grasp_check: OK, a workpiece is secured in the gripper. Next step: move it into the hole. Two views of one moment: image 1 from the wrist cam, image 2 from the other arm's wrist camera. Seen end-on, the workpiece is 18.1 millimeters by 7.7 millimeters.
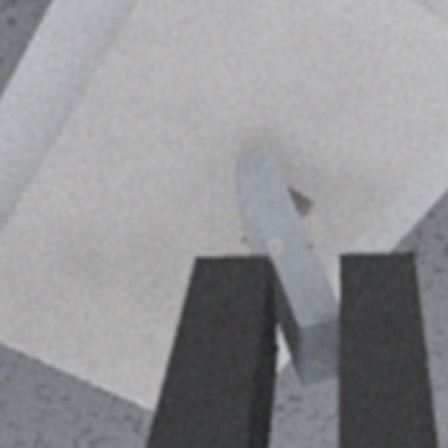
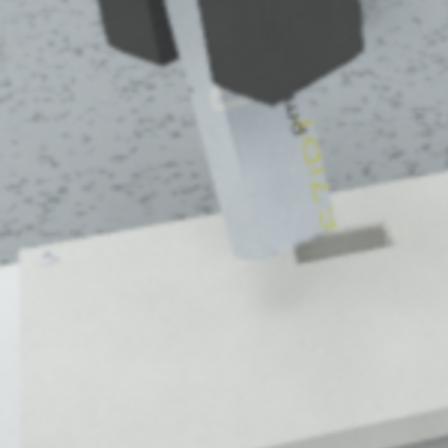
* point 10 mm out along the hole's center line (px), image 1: (275, 247)
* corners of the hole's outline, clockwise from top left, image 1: (285, 186), (314, 203), (271, 255), (242, 239)
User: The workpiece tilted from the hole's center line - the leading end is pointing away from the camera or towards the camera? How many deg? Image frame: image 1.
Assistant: towards, 7°
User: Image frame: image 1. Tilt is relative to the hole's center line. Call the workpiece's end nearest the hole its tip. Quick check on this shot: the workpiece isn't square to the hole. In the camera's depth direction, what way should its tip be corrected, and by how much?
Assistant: Away from the camera, 7°
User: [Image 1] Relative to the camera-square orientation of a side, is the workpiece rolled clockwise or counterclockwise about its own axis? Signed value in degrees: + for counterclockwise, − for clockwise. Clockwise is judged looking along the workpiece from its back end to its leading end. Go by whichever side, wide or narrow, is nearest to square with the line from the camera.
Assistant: -13
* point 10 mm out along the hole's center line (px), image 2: (337, 197)
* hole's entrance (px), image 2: (342, 241)
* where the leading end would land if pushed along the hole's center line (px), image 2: (294, 292)
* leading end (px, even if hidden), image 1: (252, 184)
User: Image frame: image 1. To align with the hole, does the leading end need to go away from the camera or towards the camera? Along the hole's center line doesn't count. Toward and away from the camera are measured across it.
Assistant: away
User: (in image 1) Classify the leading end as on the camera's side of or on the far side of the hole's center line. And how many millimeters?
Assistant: camera's side, 16.2 mm
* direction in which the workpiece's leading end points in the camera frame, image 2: [0.19, 0.92, 0.33]
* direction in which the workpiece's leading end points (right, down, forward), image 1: [-0.35, -0.64, 0.69]
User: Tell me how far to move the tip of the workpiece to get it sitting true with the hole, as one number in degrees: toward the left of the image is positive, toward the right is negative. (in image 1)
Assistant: -21°
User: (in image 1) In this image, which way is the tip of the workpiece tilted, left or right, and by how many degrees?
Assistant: Left, 21 degrees
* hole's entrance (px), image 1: (278, 221)
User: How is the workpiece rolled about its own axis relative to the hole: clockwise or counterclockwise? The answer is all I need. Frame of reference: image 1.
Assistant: counterclockwise
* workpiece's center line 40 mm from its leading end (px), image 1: (312, 328)
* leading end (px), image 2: (287, 244)
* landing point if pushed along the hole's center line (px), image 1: (257, 158)
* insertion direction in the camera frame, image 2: [0.04, 0.76, 0.64]
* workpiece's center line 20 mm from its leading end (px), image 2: (258, 131)
